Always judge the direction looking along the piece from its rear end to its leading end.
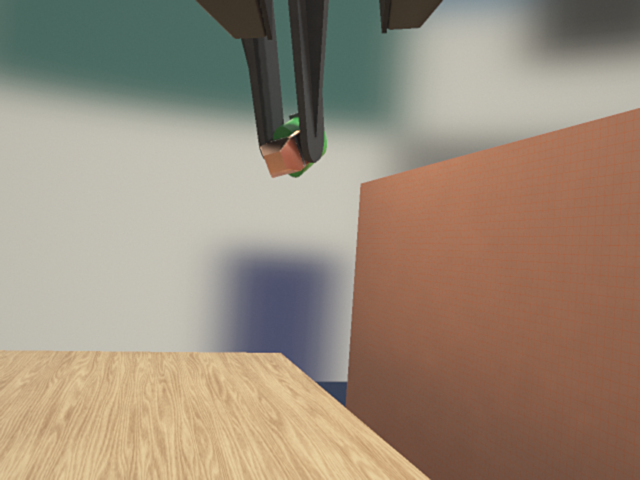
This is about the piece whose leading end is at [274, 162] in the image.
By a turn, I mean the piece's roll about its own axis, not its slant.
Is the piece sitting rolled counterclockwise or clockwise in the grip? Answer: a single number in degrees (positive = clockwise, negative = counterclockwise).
15
